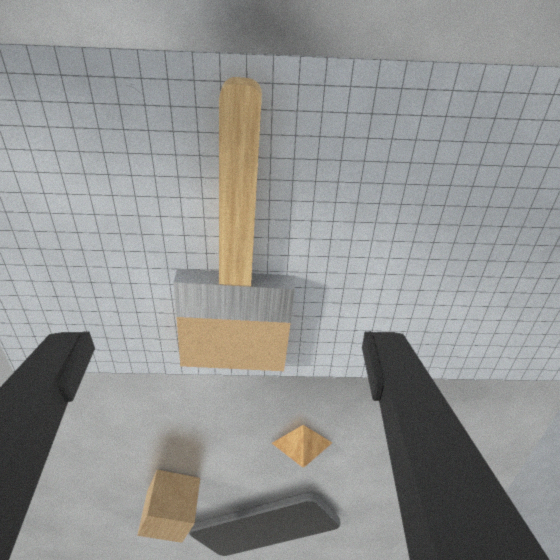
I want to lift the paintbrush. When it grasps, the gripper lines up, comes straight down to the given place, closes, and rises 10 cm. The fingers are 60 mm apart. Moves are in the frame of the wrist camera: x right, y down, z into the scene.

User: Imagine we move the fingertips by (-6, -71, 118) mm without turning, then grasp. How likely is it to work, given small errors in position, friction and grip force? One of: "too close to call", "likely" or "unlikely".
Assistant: likely

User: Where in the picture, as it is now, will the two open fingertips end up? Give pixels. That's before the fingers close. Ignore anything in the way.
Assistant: (181, 160) and (306, 161)

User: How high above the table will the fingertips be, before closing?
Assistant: 4 mm
